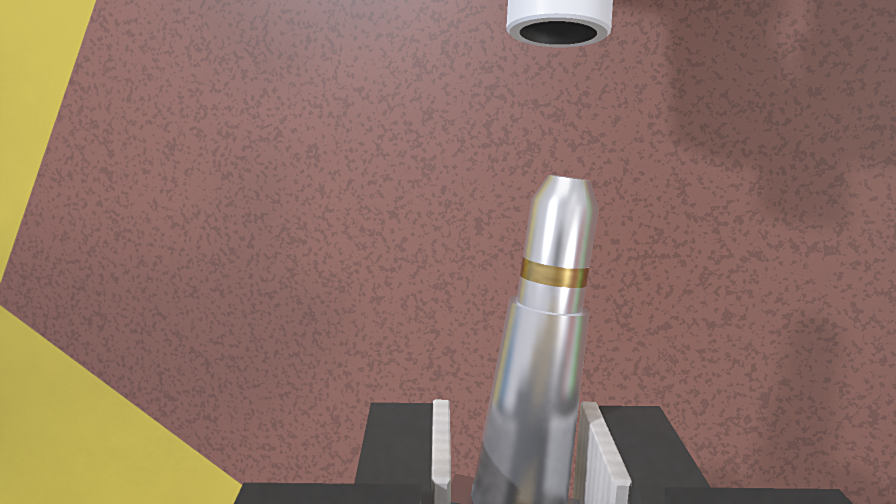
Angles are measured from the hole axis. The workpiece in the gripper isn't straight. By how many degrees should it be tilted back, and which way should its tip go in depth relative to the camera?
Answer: 7°, tip away from the camera
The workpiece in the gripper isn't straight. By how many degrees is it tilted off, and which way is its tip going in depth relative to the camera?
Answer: 7°, tip toward the camera
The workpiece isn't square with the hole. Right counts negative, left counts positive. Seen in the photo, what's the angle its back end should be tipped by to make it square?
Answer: -5°
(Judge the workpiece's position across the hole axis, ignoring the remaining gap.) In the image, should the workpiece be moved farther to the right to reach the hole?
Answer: No
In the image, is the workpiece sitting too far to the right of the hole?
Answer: Yes
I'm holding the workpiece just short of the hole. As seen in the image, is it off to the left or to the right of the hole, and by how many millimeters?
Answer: To the right, 2.7 mm
